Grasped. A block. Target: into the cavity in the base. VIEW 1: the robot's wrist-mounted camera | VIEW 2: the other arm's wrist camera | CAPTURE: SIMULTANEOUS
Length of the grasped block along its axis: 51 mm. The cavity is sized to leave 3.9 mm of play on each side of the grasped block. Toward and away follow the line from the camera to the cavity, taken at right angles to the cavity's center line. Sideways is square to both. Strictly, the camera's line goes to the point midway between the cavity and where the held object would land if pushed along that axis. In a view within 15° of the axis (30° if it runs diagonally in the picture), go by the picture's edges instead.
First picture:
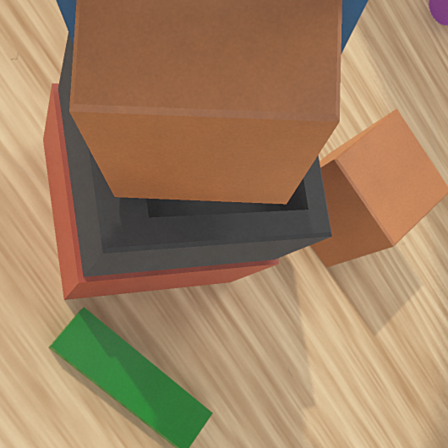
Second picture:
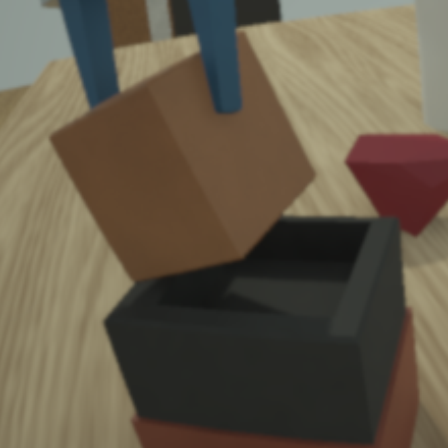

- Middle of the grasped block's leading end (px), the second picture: (225, 230)
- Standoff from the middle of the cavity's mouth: 12.5 mm
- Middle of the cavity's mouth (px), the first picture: (220, 127)
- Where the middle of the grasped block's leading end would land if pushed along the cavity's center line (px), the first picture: (188, 138)
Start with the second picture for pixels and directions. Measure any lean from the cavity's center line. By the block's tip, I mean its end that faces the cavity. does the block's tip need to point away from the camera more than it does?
yes
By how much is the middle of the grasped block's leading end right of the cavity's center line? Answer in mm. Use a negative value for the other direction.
-11.8
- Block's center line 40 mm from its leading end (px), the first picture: (207, 26)
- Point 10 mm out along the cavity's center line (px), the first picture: (234, 112)
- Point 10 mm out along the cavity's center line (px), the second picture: (265, 233)
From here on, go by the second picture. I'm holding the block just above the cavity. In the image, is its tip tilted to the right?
Yes
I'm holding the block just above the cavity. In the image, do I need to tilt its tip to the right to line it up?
No
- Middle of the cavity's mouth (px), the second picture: (270, 261)
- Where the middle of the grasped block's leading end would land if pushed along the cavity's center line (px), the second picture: (233, 265)
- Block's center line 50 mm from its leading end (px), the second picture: (146, 84)
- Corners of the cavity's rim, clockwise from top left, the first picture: (122, 36), (282, 50), (308, 209), (148, 217)
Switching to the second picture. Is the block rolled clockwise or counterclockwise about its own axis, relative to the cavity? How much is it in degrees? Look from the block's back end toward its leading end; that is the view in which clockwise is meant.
Clockwise, 11°
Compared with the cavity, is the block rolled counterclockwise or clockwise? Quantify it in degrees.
Clockwise, 11°
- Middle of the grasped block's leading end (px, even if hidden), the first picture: (203, 119)
